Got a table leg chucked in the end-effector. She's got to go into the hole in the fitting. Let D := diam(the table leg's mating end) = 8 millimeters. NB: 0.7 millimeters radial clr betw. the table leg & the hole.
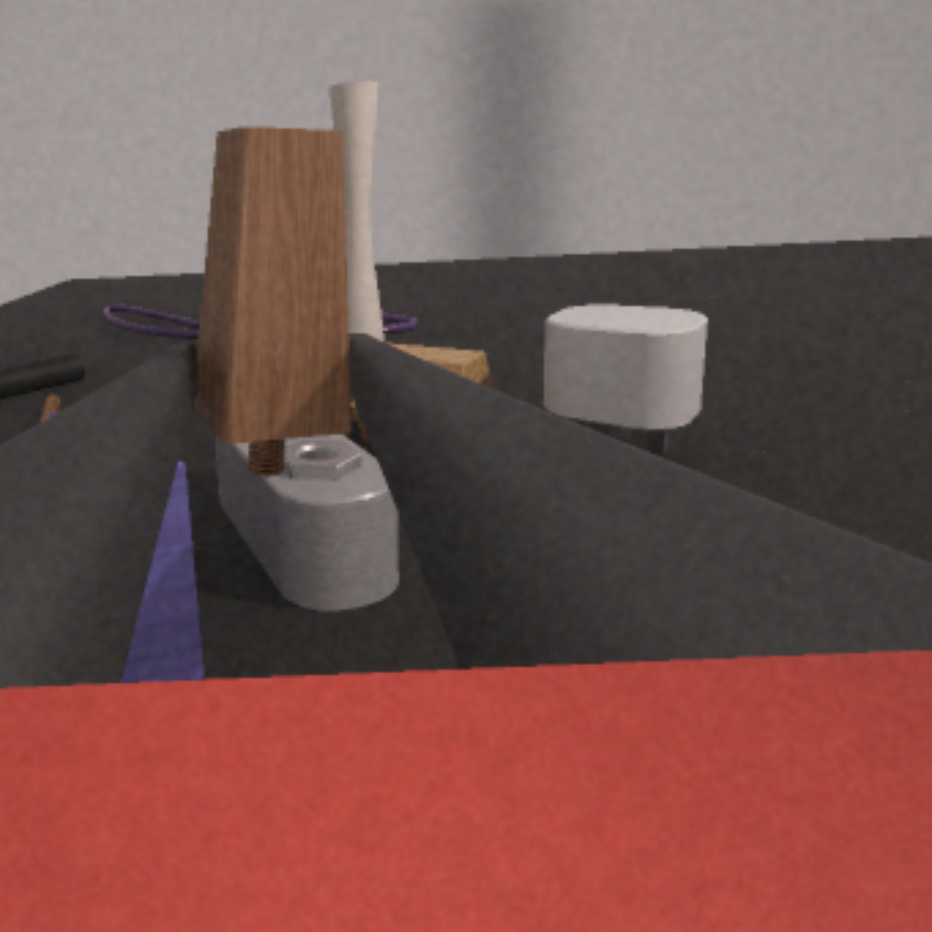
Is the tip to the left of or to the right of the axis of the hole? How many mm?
left, 12.0 mm
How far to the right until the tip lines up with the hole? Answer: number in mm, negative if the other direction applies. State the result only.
+12.0
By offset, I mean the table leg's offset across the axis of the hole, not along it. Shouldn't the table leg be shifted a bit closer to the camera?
No
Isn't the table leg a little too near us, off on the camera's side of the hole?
Yes
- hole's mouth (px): (318, 452)
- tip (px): (266, 469)
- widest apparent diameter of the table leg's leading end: 36 px
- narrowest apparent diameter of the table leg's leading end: 14 px
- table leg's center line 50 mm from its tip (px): (274, 230)
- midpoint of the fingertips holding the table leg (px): (269, 360)
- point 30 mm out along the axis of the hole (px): (313, 331)
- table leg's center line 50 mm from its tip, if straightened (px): (251, 231)
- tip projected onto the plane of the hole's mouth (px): (267, 494)
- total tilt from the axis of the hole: 5.1°
